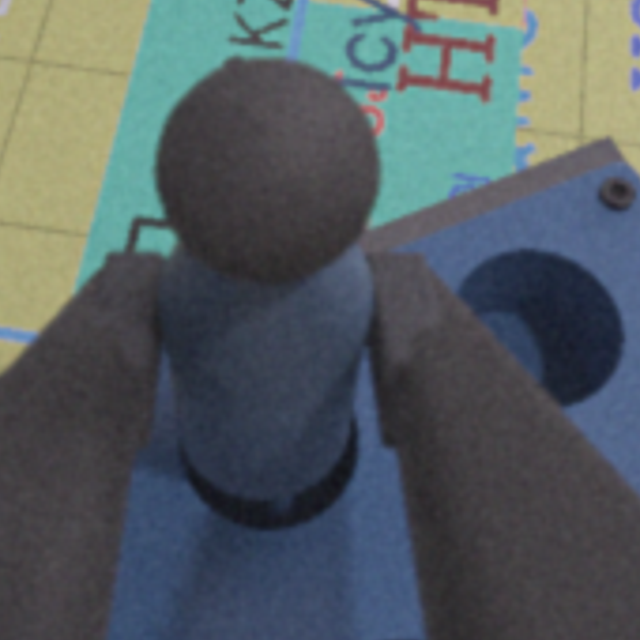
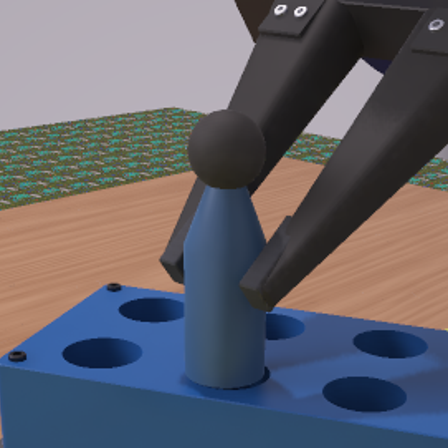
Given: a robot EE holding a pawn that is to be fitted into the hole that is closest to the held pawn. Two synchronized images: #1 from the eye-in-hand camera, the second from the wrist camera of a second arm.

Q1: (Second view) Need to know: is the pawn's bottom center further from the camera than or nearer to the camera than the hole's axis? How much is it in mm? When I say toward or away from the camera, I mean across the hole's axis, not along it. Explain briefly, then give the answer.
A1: The second view: bottom at (224, 372), hole at (229, 372)
The first view: bottom at (263, 414), hole at (269, 439)
Let g be the gap along the axis, d the offset away from the second view's camera, and s the offset to the right in the second view
s ≈ -1.4 mm
In the second view it looks -0.1 mm out along the axis: 0.92 g + 0.4 d = -0.1
In the first view it looks 3.1 mm out along the axis: 0.32 g - 0.7 d - 0.64 s = 3.1
Solving: g = 1.1 mm, d = -2.7 mm
=> Nearer, 2.7 mm

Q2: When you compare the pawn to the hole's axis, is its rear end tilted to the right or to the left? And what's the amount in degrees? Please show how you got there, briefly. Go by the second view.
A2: Bottom at (224, 372)
50 mm back along its center line: (226, 204)
If it were straight, that would be at (227, 204)
The difference has a component of 1.6 px to the left
At about 3.68 px/mm, that's 1.6 / 3.68 = 0.4 mm
Its rear end leans asin(0.4 / 50) = 0° that way
=> 0°
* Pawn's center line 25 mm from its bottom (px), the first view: (264, 341)
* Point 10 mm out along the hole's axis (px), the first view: (269, 413)
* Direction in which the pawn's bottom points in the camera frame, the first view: [-0.01, 0.52, 0.85]
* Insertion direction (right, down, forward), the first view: [0.00, 0.52, 0.86]
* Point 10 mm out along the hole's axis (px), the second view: (230, 341)
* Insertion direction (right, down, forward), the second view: [-0.04, 0.90, 0.43]
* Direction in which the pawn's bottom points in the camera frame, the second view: [-0.03, 0.90, 0.43]
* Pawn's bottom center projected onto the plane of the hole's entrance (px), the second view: (224, 376)
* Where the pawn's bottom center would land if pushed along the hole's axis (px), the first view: (263, 417)
